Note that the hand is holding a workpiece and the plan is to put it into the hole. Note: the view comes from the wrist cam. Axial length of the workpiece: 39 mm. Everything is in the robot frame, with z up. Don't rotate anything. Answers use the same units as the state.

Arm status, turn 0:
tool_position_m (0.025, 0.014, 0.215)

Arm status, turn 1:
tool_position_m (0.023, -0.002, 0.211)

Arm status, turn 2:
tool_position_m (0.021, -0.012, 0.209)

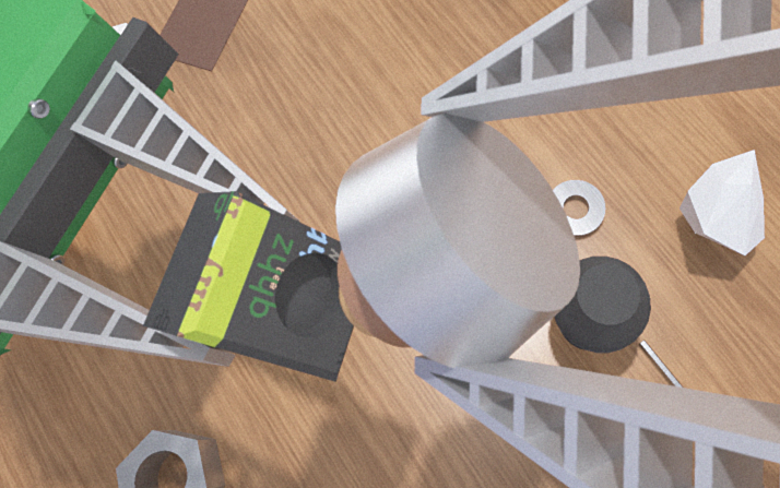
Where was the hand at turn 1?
(0.023, -0.002, 0.211)
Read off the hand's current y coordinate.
-0.012 m
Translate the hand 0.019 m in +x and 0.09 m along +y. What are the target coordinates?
(0.040, 0.078, 0.209)
